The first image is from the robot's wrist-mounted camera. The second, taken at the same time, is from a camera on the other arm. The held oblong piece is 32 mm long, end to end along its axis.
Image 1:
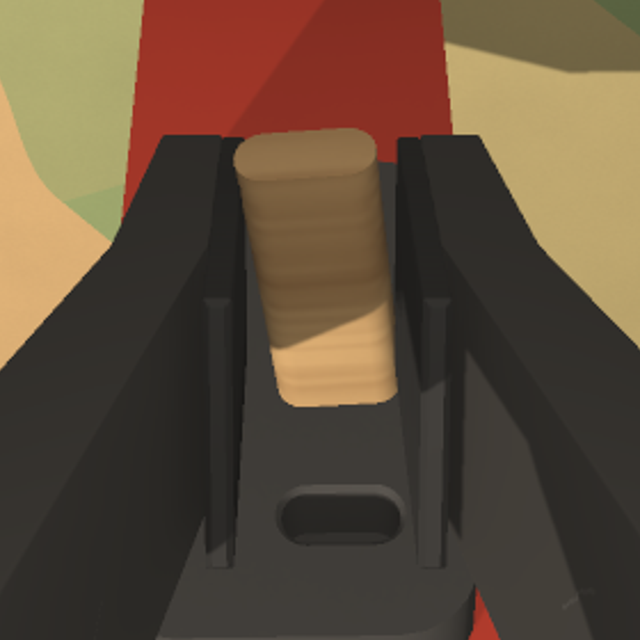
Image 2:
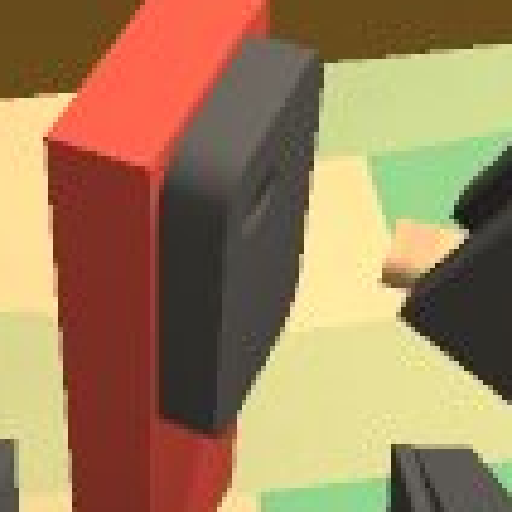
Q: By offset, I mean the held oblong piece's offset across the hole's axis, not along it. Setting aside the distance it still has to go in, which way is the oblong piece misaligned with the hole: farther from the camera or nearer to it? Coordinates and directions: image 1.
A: Farther
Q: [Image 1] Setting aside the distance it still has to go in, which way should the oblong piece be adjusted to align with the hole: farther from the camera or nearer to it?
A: Nearer
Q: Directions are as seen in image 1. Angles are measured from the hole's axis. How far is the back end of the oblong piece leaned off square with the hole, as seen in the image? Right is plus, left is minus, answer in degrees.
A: -4°
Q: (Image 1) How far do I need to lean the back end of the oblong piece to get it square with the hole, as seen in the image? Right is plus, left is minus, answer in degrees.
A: 4°
